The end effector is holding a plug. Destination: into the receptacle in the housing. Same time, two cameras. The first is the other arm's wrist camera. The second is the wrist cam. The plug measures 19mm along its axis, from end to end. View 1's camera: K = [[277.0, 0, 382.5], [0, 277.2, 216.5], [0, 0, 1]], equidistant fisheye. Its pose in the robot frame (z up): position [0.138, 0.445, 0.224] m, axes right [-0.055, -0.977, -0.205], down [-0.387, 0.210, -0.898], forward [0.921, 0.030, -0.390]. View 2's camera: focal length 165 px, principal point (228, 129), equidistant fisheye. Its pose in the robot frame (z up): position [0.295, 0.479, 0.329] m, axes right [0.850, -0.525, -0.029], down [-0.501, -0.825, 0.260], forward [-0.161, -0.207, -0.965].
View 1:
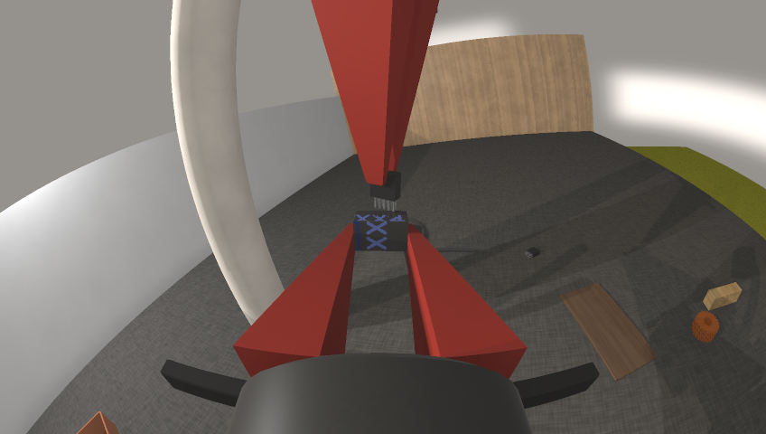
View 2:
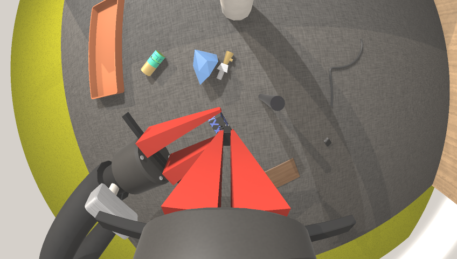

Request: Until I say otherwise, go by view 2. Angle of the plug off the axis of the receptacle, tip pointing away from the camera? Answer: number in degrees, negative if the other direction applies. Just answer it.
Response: -1
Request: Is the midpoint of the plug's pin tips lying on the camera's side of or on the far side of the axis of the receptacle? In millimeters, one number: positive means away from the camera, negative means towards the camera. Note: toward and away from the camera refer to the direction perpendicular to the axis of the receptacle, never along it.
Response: -2.2
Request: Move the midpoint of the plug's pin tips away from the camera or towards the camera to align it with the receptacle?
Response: away
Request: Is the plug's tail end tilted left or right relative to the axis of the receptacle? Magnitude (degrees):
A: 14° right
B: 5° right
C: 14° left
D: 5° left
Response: D
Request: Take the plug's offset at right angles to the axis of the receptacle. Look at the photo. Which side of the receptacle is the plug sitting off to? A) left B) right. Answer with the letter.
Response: B
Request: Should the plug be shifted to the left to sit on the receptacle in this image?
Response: Yes
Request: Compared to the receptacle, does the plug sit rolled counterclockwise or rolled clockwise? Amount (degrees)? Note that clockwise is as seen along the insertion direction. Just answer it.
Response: 30° clockwise
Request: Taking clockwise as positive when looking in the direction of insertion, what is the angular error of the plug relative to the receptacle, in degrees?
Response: 30°
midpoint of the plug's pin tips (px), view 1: (385, 208)
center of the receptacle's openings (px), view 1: (386, 215)
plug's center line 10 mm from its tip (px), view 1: (385, 189)
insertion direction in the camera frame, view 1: [-0.01, 0.92, 0.39]
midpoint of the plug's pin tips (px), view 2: (227, 129)
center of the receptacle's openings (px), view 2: (223, 131)
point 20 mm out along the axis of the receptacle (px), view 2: (224, 141)
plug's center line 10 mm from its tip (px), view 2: (227, 134)
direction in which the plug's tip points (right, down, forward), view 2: [0.00, -0.45, 0.89]
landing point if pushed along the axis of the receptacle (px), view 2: (226, 128)
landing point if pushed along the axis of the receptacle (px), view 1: (385, 211)
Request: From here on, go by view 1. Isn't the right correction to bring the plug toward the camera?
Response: Yes
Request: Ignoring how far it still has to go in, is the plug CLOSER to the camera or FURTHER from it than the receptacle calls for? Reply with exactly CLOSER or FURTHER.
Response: FURTHER
